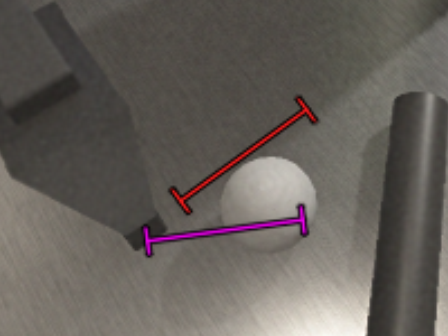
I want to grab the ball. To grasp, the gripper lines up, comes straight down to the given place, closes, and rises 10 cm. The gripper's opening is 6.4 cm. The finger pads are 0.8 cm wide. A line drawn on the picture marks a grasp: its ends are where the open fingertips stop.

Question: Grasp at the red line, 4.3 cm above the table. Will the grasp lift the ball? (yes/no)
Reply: no
